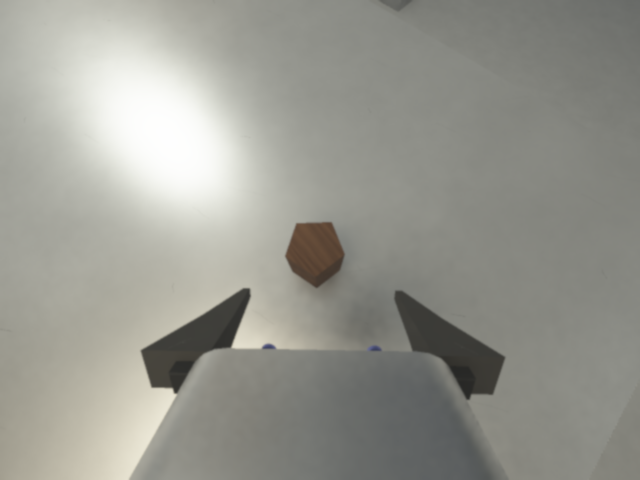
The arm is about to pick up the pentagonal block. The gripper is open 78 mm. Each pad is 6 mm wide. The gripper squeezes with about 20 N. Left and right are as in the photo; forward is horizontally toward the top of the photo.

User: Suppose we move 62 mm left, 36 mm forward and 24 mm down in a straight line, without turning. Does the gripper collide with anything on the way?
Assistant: Yes
